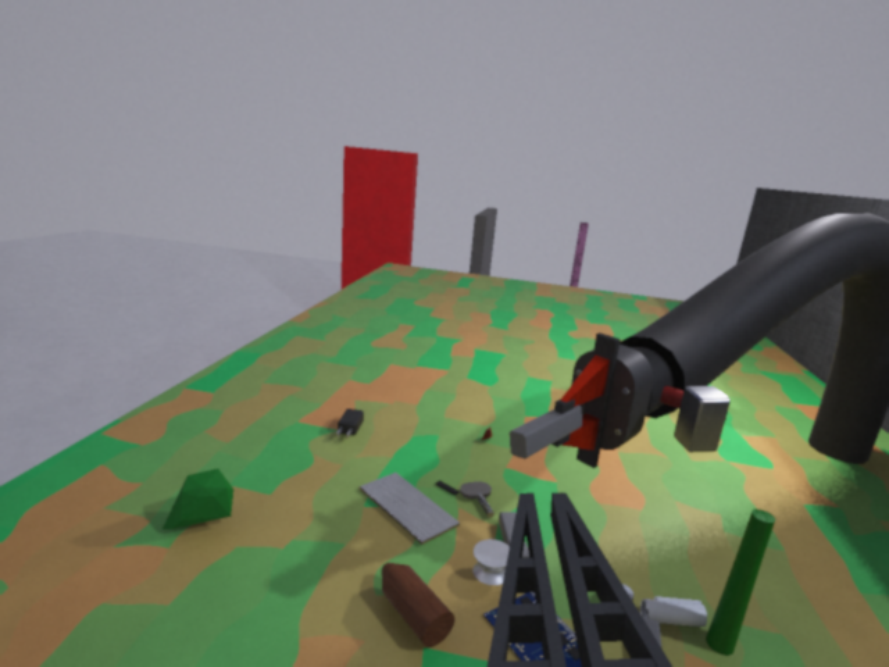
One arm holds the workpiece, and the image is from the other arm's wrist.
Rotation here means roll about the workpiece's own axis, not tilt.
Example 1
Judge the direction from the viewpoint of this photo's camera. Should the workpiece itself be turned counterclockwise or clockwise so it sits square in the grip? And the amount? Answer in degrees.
Clockwise, 11 degrees
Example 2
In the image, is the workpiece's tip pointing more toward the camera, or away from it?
Toward
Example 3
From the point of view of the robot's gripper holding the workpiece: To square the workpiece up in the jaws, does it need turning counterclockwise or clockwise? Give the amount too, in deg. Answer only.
Counterclockwise, 11 degrees
